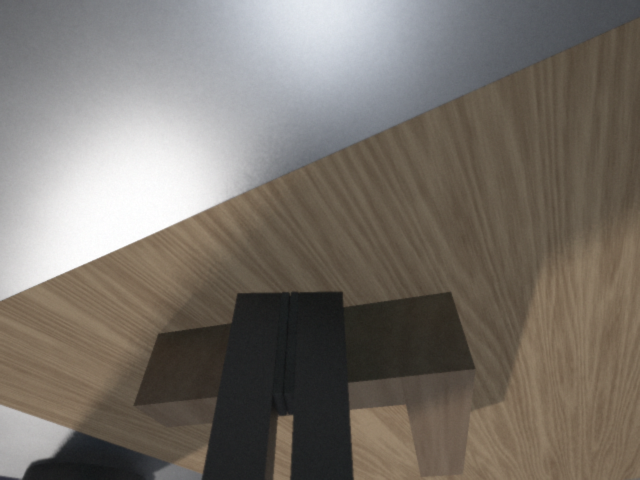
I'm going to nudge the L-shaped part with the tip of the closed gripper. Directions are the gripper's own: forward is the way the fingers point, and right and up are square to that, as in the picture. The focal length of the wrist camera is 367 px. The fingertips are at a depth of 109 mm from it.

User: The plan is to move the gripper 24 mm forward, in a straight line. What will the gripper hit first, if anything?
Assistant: The table

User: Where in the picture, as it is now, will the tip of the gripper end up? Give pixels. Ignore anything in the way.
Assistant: (295, 246)
